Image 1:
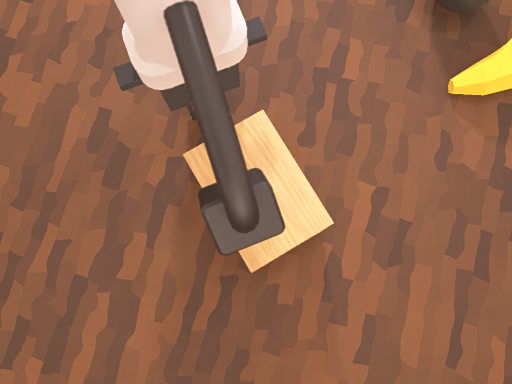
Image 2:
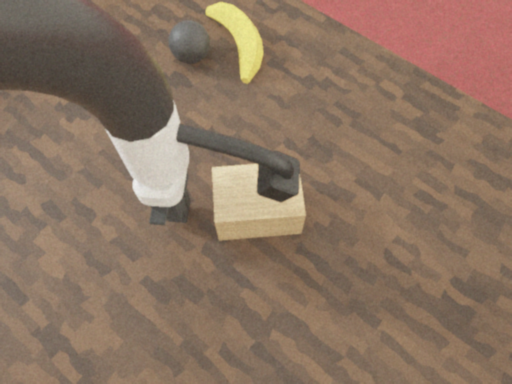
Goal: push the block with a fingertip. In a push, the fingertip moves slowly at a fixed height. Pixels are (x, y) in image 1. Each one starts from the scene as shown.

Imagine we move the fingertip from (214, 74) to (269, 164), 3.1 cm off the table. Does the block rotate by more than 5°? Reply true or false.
true

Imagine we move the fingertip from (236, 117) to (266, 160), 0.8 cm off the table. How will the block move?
It slides, and turns clockwise by about 10° (seen from above).

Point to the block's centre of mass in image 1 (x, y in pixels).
(257, 195)
